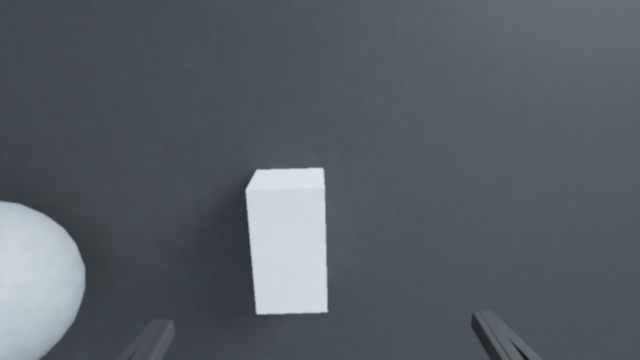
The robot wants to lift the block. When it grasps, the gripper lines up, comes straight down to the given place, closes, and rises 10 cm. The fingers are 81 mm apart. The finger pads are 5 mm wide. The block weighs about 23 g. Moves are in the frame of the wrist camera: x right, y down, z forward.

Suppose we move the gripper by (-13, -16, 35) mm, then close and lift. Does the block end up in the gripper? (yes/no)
yes
